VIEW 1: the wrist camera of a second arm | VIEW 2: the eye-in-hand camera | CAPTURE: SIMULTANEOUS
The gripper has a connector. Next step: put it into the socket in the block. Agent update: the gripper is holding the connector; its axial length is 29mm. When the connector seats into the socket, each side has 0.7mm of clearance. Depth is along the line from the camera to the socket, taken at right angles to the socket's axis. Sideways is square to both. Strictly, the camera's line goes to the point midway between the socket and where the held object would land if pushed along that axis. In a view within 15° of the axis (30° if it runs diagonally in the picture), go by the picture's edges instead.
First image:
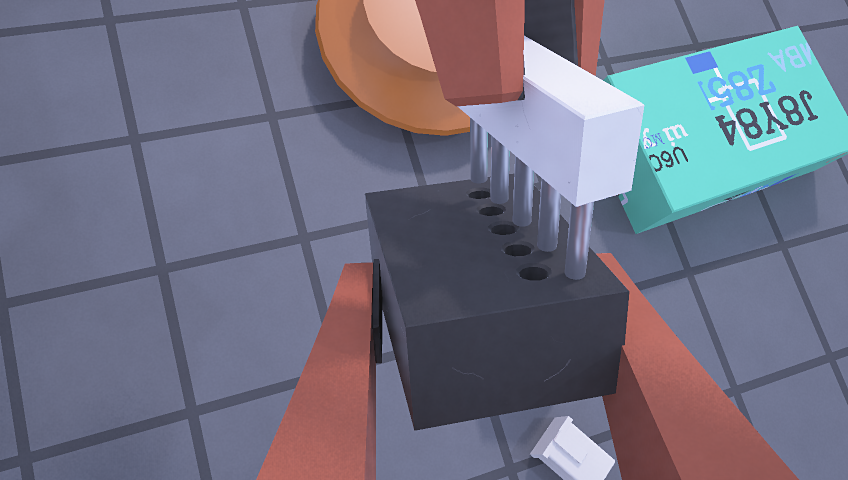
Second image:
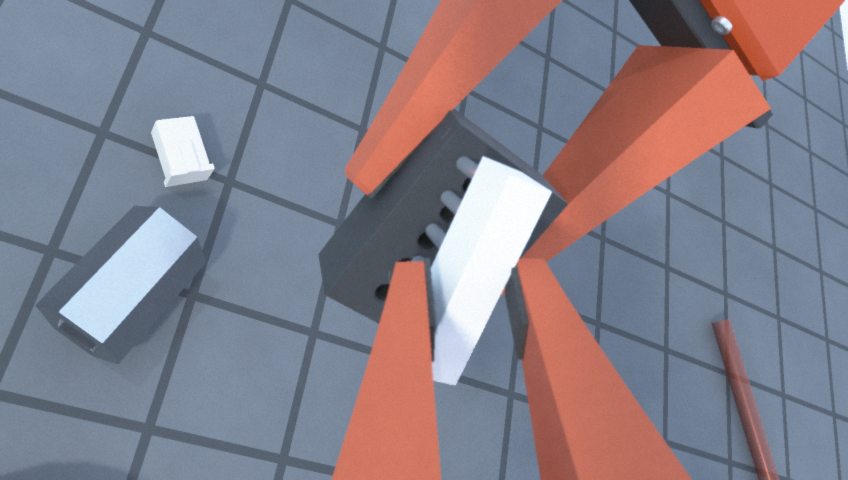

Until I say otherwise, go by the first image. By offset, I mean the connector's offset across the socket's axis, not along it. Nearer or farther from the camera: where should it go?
farther
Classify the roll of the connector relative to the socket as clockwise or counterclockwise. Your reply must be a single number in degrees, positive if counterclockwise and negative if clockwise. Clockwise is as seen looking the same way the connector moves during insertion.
12
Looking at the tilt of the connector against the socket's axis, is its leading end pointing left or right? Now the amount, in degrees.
2 deg left
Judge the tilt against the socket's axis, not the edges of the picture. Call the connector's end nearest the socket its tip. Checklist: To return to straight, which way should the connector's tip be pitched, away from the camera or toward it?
The tip should be pitched 8° toward the camera.
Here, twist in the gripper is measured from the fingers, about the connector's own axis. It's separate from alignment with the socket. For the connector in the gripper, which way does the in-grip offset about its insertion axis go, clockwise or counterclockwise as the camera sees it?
clockwise
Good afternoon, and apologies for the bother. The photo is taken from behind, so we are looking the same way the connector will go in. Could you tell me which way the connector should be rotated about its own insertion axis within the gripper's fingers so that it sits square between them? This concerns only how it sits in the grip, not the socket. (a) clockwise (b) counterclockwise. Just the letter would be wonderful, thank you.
b
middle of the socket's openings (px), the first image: (503, 227)
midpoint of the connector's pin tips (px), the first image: (521, 221)
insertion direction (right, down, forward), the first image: [0.06, 0.89, 0.45]
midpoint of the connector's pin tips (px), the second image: (432, 230)
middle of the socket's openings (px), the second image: (428, 241)
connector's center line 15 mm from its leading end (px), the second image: (456, 256)
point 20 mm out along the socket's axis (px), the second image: (449, 288)
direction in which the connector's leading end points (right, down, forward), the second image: [-0.30, -0.36, 0.88]
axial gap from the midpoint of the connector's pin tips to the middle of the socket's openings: 2.5 mm
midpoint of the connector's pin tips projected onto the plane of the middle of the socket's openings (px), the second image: (430, 225)
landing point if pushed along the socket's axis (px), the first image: (521, 234)
